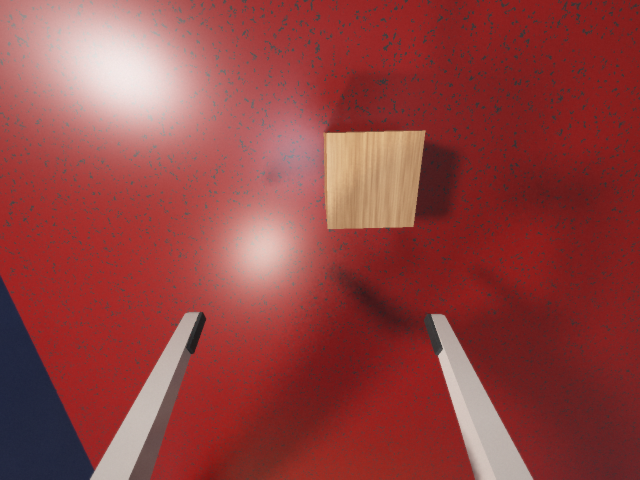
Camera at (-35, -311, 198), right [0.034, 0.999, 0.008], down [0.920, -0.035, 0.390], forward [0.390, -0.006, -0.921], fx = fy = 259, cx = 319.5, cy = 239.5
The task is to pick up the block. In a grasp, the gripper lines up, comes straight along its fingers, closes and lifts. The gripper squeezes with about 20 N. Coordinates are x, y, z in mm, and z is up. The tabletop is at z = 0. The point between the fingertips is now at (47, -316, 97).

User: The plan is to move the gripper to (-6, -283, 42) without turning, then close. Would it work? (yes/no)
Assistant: yes

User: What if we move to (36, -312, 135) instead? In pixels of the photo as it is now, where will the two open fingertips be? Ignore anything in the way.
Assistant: (161, 363) and (483, 364)

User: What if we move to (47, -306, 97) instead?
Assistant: (225, 314) and (445, 315)

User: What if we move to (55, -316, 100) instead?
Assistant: (205, 331) and (426, 332)

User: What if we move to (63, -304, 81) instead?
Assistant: (241, 318) and (430, 320)
